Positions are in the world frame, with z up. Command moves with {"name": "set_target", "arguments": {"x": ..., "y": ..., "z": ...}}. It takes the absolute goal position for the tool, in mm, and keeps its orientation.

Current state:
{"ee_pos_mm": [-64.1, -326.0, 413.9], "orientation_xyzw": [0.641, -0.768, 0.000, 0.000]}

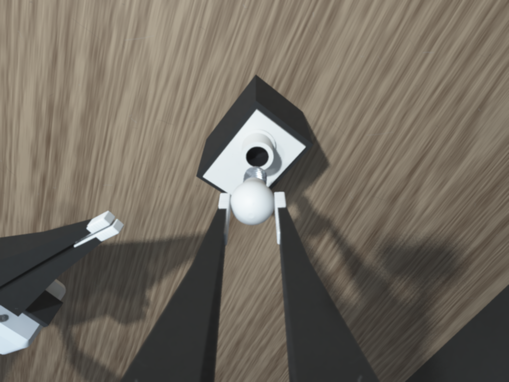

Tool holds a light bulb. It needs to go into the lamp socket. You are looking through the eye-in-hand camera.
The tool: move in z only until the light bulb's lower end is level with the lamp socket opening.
{"name": "set_target", "arguments": {"x": -64.1, "y": -326.0, "z": 391.0}}

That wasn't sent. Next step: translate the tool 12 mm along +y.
{"name": "set_target", "arguments": {"x": -64.1, "y": -314.0, "z": 413.9}}

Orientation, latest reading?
[0.641, -0.768, 0.000, 0.000]
